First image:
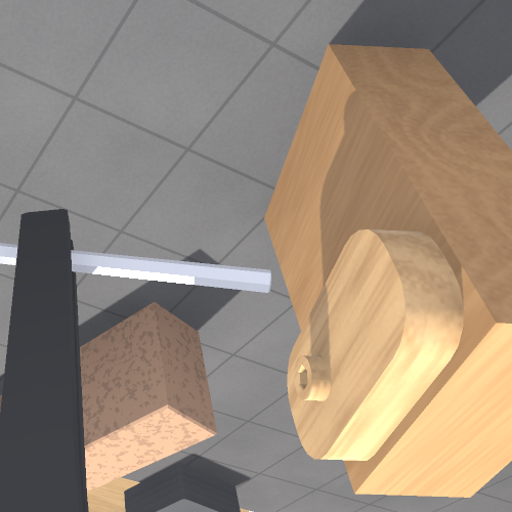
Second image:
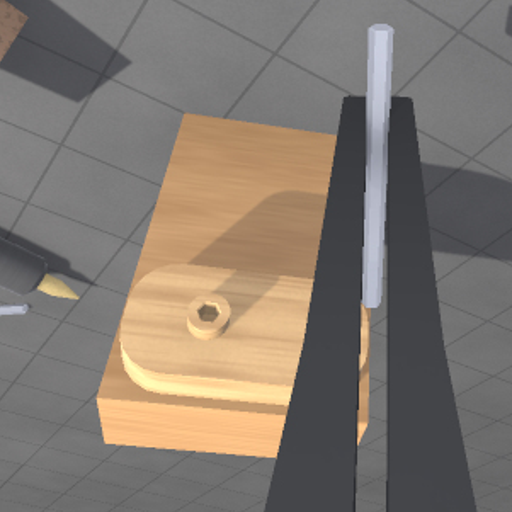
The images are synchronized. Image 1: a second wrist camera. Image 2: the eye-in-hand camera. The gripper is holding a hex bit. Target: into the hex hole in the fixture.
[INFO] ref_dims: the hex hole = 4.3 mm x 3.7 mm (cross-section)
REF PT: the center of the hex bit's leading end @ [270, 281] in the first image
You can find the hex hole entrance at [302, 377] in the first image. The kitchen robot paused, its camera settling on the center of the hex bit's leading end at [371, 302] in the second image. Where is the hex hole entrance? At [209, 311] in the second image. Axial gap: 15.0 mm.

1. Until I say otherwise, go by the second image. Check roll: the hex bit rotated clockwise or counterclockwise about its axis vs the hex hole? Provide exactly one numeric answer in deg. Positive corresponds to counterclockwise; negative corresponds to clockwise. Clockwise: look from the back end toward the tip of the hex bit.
0
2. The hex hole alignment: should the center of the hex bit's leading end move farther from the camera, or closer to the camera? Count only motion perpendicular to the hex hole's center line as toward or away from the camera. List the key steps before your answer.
The second image: tip at [371, 302], hex hole at [209, 311]
The first image: tip at [270, 281], hex hole at [302, 377]
Let g be the gap along the axis, d the offset away from the second image's camera, and s the offset to the right in the second image
s ≈ 29.4 mm
In the second image it looks 1.5 mm out along the axis: 0.49 g + 0.85 d - 0.18 s = 1.5
In the first image it looks 4.0 mm out along the axis: 0.92 g + 0.19 d - 0.33 s = 4.0
Solving: g = 15.0 mm, d = -0.7 mm
So: farther
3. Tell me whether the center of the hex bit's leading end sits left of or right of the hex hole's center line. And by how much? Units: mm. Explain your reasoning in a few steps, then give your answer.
Tip at [371, 302], hex hole at [209, 311]
Gap along the axis ≈ 15.0 mm
Pushed straight in, it lands at [356, 342]
Its miss has a component of 150.8 px right
Scale that way ≈ 5.12 px/mm
Offset = 150.8 / 5.12 = 29.5 mm
So: 29.5 mm right
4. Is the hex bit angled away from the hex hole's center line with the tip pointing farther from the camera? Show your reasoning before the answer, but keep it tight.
Tip at [371, 302]
50 mm back along its center line: [380, 52]
If it were straight, that would be at [443, 107]
The difference has a component of 52.7 px farther from the camera
At about 4.6 px/mm, that's 52.7 / 4.6 = 11.5 mm
Its back end leans asin(11.5 / 50) = 13° that way, so its tip points closer to the camera
So: no
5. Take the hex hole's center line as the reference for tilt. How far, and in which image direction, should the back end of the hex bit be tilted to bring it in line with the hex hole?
11° to the right
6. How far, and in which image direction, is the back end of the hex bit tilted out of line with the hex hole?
11° to the left
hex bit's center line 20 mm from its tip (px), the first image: [139, 267]
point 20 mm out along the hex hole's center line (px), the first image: [196, 373]
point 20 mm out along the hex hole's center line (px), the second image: [212, 253]
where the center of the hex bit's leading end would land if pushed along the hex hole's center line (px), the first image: [368, 285]
